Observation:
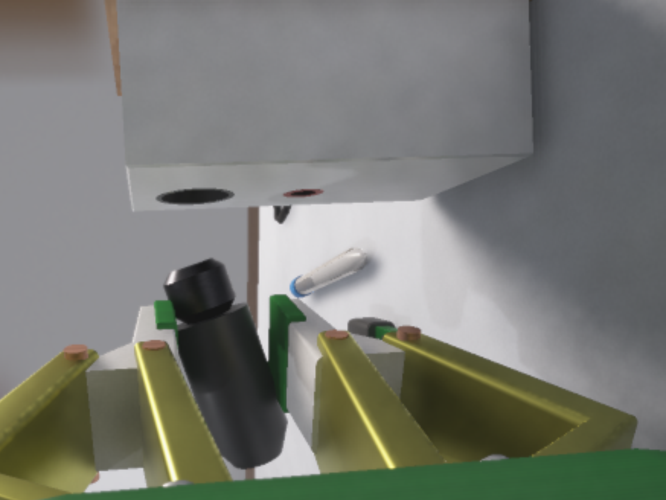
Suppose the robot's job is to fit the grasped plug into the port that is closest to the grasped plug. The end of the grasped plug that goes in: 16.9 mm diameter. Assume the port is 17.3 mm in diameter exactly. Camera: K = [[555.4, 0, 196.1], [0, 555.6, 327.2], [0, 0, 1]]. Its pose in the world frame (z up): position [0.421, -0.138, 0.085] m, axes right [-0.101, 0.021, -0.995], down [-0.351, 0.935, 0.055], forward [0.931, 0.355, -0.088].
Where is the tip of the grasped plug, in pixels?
(190, 265)
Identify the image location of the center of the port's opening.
(195, 197)
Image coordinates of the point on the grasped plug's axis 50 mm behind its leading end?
(253, 443)
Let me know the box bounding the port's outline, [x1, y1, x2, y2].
[161, 189, 229, 203]
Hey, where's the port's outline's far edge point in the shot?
(195, 203)
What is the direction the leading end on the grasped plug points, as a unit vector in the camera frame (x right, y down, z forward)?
[-0.33, -0.94, -0.11]
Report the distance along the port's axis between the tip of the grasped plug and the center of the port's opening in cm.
1.72 cm
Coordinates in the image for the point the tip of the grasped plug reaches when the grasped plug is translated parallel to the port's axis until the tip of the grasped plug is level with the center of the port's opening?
(187, 197)
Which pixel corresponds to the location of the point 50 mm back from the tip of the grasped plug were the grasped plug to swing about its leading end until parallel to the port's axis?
(200, 458)
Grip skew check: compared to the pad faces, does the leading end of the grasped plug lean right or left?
left
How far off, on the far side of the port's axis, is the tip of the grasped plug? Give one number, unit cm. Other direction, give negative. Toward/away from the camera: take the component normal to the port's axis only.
+0.05
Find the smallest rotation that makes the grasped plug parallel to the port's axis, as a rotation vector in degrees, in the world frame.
[16, 5, 3]
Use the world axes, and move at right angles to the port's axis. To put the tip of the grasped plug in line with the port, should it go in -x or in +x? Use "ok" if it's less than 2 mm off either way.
ok
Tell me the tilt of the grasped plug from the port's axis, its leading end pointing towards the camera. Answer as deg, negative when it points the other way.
+4.8
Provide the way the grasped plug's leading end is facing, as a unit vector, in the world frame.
[0.26, -0.92, 0.29]
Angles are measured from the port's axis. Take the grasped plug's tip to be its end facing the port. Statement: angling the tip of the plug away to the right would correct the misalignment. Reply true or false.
true
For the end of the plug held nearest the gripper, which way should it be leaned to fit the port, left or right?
left
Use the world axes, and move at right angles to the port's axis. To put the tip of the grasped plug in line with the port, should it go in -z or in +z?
-z
